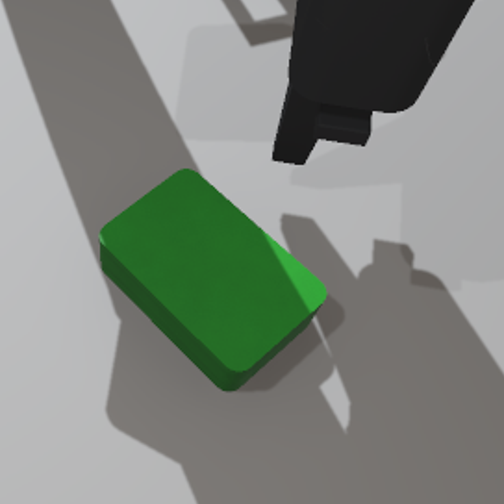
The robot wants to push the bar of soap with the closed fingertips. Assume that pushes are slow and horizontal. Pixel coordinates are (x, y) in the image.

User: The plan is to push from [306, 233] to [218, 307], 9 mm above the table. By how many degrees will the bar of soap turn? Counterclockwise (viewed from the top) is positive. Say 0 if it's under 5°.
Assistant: -31
